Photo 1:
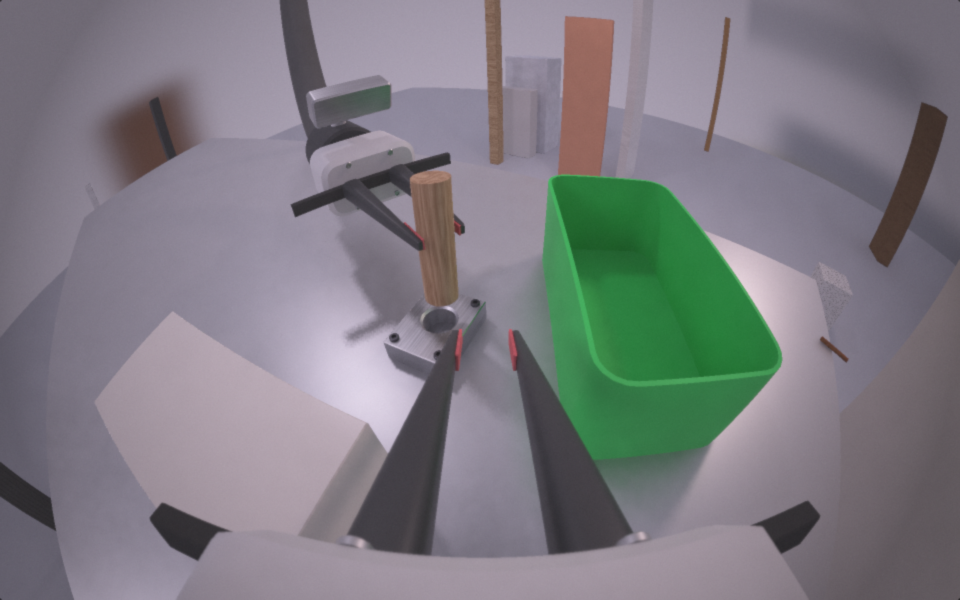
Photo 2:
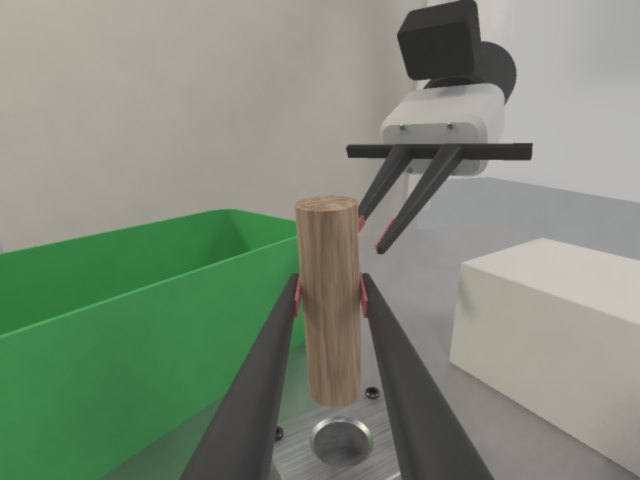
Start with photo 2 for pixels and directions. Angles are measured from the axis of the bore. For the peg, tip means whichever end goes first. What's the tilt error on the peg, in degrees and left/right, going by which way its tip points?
3° right
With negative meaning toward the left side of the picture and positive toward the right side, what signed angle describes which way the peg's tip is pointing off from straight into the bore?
+3°
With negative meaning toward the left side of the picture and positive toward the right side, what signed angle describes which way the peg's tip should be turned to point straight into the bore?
-3°
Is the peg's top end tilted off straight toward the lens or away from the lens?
Toward the lens, 3 degrees.
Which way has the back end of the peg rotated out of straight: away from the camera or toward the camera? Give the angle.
Toward the camera, 3°
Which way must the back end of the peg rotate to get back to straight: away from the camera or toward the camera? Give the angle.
Away from the camera, 3°
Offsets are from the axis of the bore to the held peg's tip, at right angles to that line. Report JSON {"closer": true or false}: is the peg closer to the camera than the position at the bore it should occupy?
{"closer": false}
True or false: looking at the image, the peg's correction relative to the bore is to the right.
True
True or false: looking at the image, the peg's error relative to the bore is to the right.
False
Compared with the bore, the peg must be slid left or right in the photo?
Right
